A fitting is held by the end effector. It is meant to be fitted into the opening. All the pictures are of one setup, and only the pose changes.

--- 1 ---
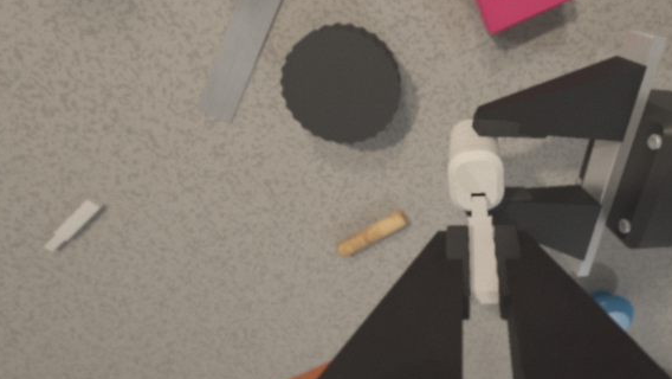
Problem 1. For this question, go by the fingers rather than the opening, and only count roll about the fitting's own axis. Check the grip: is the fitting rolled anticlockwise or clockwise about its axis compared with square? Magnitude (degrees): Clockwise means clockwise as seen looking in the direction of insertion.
3.1 degrees anticlockwise

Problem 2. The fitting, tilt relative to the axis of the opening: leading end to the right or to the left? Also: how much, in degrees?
0.0 degrees

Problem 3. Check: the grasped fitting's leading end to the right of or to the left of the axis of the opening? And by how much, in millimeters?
0 mm

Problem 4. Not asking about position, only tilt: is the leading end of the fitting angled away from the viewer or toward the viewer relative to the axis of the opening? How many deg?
0.1 degrees away

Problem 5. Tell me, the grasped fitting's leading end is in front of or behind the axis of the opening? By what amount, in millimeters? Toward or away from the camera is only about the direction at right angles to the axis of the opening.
0 mm

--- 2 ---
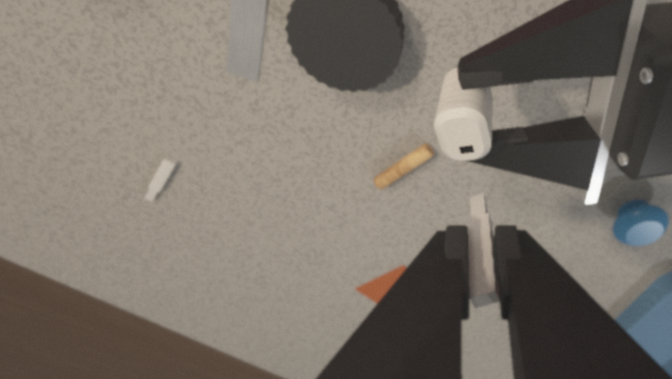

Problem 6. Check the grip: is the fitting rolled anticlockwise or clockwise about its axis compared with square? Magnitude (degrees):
22.0 degrees anticlockwise

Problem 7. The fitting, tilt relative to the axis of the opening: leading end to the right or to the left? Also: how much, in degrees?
3.9 degrees left

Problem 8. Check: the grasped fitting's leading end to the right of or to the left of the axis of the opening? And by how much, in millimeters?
5 mm right

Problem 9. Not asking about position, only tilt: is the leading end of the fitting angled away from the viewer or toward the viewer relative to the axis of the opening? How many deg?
12.8 degrees away

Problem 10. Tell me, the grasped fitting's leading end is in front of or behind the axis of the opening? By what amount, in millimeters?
5 mm behind

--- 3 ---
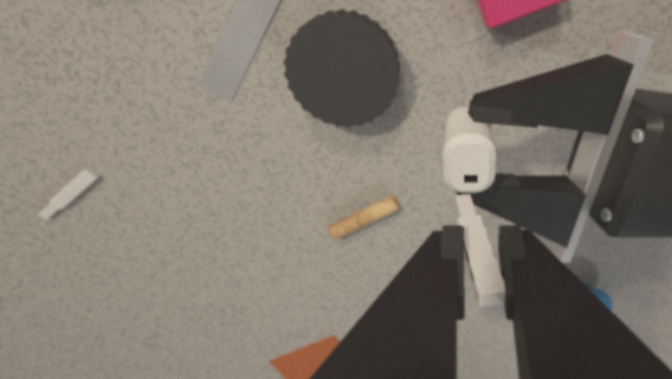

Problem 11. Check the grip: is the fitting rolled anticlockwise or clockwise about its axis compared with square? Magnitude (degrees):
0.1 degrees anticlockwise

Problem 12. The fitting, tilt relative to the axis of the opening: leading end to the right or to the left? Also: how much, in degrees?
9.5 degrees left

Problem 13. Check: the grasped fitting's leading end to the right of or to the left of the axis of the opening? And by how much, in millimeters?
3 mm left

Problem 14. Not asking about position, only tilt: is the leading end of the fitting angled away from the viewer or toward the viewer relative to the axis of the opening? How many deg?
2.2 degrees toward

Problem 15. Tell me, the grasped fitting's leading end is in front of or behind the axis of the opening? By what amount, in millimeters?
0 mm

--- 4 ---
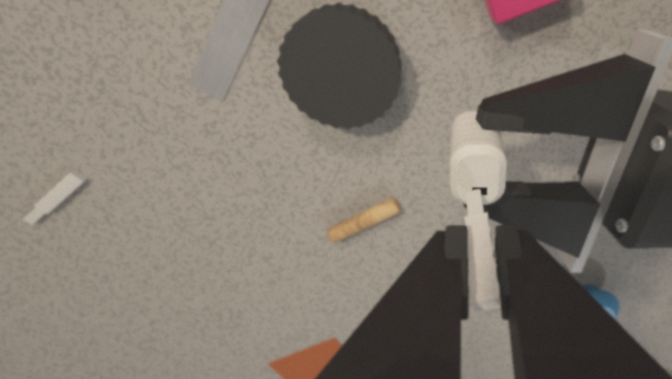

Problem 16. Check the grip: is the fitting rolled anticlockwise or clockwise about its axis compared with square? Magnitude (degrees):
10.7 degrees anticlockwise

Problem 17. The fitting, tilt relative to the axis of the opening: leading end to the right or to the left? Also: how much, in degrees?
2.7 degrees left

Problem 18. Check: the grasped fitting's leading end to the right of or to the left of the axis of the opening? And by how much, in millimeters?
2 mm left

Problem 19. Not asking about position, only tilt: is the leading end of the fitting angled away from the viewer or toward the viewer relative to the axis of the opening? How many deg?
5.1 degrees toward

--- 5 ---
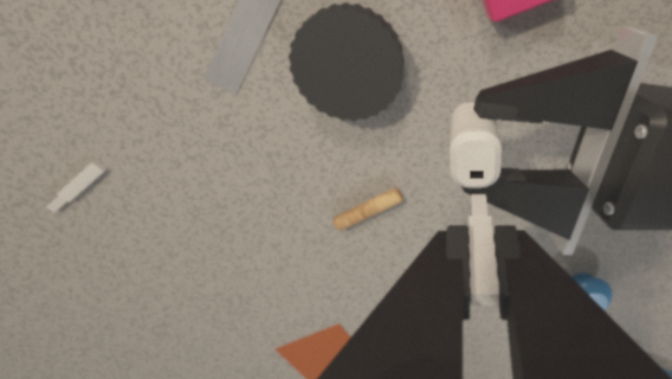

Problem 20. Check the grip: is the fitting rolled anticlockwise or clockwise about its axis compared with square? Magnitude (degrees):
0.0 degrees

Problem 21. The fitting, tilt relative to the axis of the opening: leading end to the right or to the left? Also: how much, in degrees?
0.0 degrees

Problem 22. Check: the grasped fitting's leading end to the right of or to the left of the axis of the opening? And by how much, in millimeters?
0 mm

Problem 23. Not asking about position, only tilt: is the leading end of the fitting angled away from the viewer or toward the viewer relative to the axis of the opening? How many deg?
0.0 degrees

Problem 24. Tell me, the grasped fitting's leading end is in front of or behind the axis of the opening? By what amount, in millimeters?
0 mm

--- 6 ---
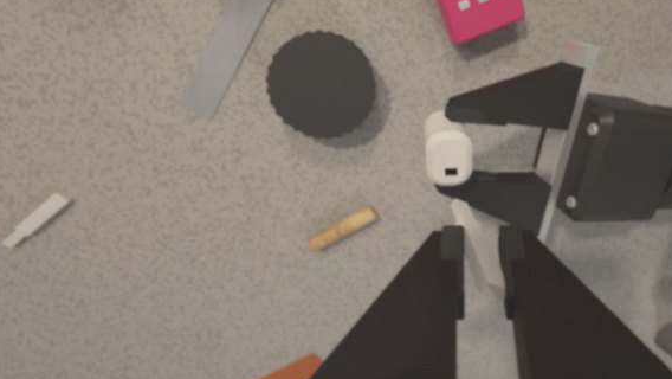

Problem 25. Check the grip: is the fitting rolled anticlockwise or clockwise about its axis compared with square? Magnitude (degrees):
30.5 degrees clockwise

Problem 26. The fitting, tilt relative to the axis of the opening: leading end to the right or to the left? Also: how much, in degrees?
5.8 degrees left

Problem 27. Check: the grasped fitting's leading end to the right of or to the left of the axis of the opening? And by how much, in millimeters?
0 mm

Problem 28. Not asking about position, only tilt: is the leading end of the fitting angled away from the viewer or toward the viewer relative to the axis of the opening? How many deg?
1.4 degrees toward

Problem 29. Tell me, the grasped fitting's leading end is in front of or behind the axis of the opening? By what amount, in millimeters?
1 mm in front

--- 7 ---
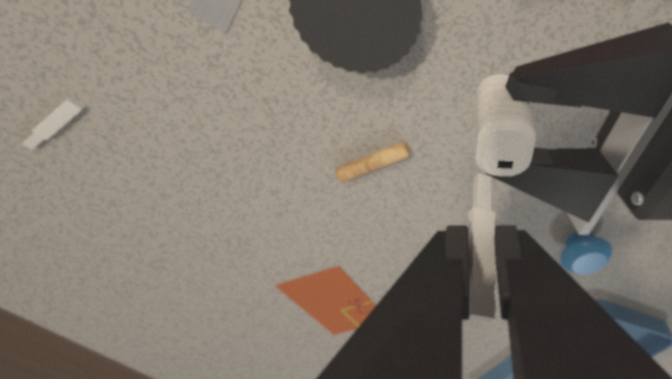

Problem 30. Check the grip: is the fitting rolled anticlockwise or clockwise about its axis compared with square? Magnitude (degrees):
24.7 degrees clockwise

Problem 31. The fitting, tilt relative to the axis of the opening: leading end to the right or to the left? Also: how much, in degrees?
2.6 degrees right

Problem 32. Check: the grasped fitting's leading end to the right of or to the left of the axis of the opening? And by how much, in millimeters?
7 mm left

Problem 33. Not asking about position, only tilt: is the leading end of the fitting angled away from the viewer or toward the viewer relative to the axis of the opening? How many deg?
13.5 degrees toward

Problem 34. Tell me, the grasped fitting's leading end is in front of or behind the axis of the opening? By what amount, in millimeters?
1 mm in front

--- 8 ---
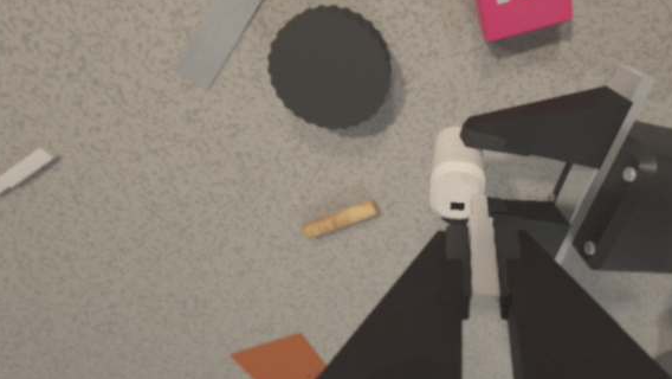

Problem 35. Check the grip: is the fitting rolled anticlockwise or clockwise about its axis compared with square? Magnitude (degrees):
9.8 degrees clockwise

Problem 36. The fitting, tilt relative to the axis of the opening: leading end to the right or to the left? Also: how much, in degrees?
0.0 degrees

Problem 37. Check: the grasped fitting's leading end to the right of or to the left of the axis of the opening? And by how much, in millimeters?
7 mm right

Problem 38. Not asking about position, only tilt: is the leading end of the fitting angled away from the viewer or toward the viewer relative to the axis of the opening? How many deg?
0.0 degrees

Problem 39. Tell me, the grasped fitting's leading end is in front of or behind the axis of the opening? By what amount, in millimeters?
5 mm in front
